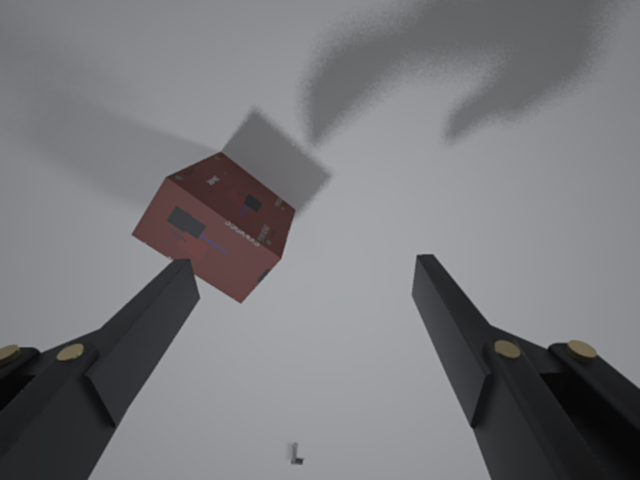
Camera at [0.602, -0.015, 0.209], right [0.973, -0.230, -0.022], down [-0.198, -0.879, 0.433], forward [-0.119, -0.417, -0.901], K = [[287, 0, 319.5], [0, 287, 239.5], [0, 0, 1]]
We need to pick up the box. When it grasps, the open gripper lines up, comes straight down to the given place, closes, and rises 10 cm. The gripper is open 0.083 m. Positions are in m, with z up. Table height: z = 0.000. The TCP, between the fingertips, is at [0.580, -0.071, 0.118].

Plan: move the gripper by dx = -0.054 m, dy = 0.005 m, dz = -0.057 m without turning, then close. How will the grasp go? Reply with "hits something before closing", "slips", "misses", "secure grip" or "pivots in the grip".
secure grip
